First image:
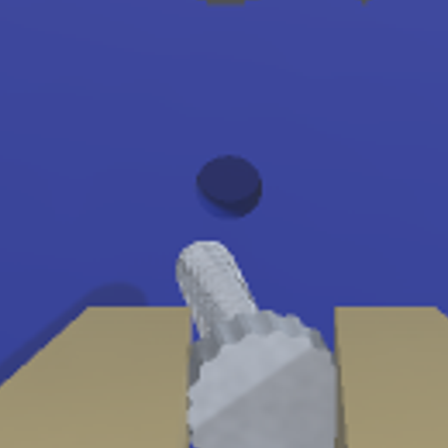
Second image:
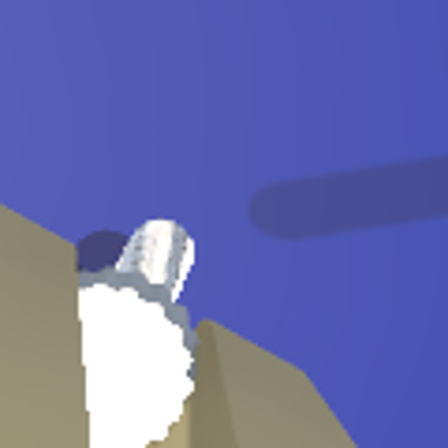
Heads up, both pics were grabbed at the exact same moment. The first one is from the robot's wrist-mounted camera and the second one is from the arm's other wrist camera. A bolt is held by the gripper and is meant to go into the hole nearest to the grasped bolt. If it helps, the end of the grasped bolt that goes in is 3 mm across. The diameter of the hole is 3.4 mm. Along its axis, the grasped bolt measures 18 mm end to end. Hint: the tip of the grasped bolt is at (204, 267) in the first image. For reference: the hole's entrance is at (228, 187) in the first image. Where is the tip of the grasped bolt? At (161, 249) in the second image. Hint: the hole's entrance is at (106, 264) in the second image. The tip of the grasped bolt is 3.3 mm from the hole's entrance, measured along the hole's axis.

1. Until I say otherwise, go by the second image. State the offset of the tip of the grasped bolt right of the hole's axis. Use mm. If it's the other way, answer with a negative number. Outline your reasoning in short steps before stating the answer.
Tip at (161, 249), hole at (106, 264)
Gap along the axis ≈ 3.3 mm
Pushed straight in, it lands at (160, 223)
Its miss has a component of 55.3 px right
Scale that way ≈ 21.36 px/mm
Offset = 55.3 / 21.36 = 2.6 mm
Answer: 2.6
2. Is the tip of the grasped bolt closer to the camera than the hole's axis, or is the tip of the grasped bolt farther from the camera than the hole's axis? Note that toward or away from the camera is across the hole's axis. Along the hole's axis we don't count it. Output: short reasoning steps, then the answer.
The second image: tip at (161, 249), hole at (106, 264)
The first image: tip at (204, 267), hole at (228, 187)
Let g be the gap along the axis, d the offset away from the second image's camera, and s the offset to the right in the second image
s ≈ 2.6 mm
In the second image it looks -0.7 mm out along the axis: 0.36 g + 0.93 d - 0.02 s = -0.7
In the first image it looks 4.0 mm out along the axis: 0.32 g - 0.78 d + 0.53 s = 4.0
Solving: g = 3.3 mm, d = -2.0 mm
Answer: Closer
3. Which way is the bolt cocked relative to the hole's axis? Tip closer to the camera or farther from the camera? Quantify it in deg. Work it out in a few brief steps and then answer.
If it were straight, the bolt would be seen about 21° from end-on
It's seen about 17° from end-on
Its rear end leans 21 - 17 = 4° closer to the camera, so its tip points farther from the camera
Answer: Farther, 4 degrees
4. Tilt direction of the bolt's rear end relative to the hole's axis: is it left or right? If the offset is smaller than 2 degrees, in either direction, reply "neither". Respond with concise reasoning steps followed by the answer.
Tip at (161, 249)
10 mm back along its center line: (130, 312)
If it were straight, that would be at (166, 332)
The difference has a component of 34.8 px left
At about 23.61 px/mm, that's 34.8 / 23.61 = 1.5 mm
Its rear end leans asin(1.5 / 10) = 9° that way, so its tip points right
Answer: Left
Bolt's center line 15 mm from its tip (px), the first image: (256, 382)
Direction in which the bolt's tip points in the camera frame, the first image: [-0.17, -0.27, 0.95]
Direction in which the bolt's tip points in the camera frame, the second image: [0.15, -0.20, 0.97]
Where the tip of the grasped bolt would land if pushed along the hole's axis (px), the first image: (206, 244)
